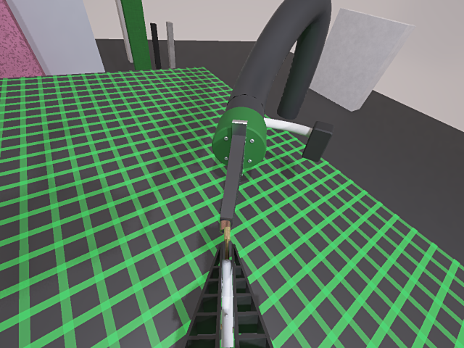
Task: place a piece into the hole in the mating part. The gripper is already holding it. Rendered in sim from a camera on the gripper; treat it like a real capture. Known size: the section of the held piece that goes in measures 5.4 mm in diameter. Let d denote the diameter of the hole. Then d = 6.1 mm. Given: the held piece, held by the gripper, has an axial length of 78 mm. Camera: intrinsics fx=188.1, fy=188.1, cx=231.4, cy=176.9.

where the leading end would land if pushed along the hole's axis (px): (227, 227)
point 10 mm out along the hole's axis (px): (224, 242)
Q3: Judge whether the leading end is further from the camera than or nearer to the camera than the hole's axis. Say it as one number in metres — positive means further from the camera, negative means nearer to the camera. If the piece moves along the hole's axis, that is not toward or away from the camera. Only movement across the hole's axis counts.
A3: -0.008
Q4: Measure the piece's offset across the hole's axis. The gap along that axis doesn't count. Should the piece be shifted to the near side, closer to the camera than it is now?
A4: No
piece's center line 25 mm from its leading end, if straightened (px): (227, 256)
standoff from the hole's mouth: 0.000 m
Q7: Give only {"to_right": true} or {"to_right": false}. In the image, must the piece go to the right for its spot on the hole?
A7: {"to_right": false}
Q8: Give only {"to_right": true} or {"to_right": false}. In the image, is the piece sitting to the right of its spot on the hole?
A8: {"to_right": true}
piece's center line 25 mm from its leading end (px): (227, 257)
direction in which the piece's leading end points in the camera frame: [-0.02, -0.80, 0.60]
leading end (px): (227, 227)
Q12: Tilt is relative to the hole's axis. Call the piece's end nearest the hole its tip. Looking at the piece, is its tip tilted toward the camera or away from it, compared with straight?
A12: toward
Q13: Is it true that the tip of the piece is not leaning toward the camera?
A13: No
